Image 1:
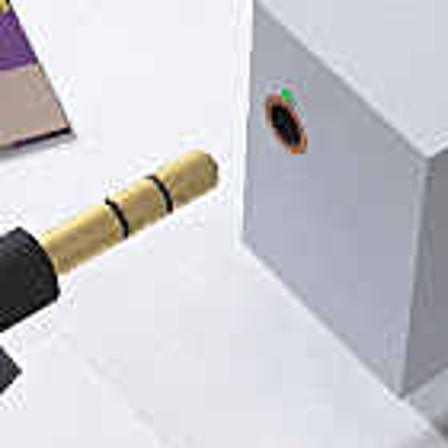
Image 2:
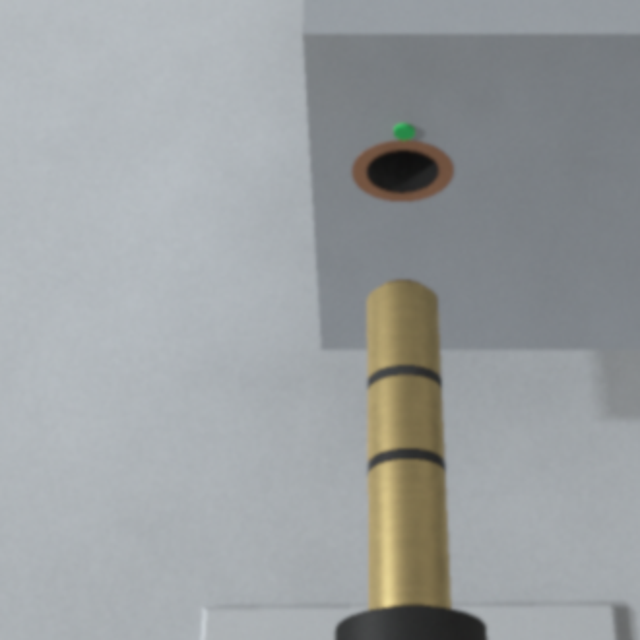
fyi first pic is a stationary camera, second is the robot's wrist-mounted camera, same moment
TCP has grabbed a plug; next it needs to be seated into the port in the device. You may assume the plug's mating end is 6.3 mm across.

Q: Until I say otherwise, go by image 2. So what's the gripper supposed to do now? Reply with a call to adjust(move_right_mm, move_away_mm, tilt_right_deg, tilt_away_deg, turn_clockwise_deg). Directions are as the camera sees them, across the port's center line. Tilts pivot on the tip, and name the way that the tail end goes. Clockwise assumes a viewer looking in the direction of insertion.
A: adjust(0.2, 0.0, 0, 0, 0)
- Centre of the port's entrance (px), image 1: (285, 124)
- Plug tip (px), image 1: (210, 165)
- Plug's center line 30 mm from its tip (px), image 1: (35, 264)
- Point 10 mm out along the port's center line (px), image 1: (230, 155)
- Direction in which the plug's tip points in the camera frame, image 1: [0.74, -0.40, 0.54]
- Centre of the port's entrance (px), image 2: (402, 171)
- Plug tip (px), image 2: (402, 292)
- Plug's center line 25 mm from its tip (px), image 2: (409, 566)
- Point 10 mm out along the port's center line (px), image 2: (404, 259)
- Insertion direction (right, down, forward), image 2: [0.00, -0.81, 0.59]
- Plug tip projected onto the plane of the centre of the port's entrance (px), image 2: (400, 171)
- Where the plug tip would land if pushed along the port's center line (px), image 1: (284, 123)
